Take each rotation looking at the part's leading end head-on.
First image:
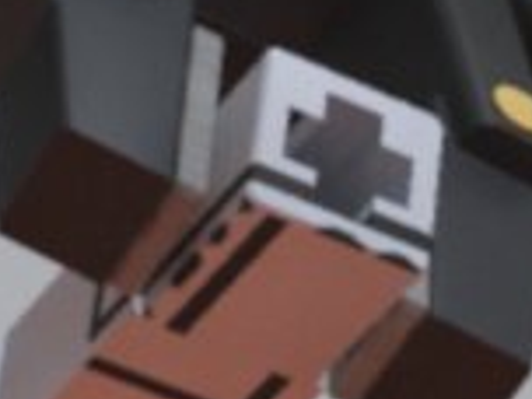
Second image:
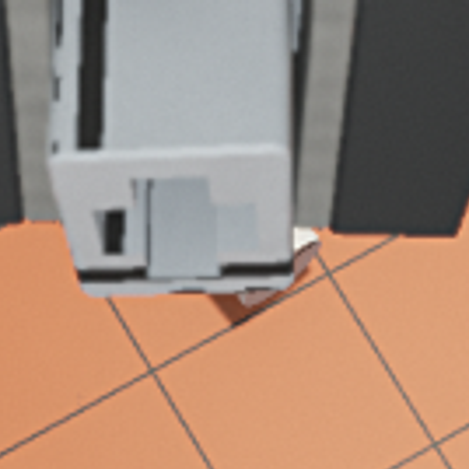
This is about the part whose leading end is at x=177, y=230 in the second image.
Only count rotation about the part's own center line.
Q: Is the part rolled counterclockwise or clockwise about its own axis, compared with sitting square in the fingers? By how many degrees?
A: counterclockwise, 6°
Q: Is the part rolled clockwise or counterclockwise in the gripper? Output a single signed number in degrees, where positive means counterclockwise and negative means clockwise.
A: 6
